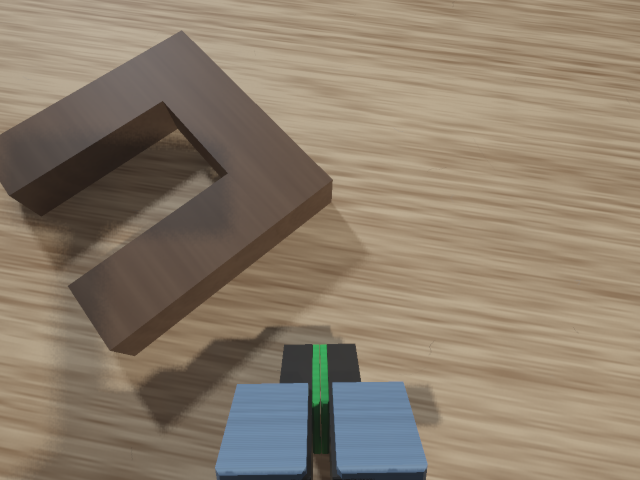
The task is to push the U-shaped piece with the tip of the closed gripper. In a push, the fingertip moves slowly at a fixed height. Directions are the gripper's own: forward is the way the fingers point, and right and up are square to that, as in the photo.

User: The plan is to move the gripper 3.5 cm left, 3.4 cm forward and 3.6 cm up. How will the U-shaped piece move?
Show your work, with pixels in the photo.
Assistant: The push goes from (320, 367) to (224, 230).
In the photo, it goes mostly up.
The center of mass is at (174, 166).
The push's line passes through the center of mass.
Pushing up, through the center of mass, slides it with almost no turn.
Answer: It slides along with almost no turn.
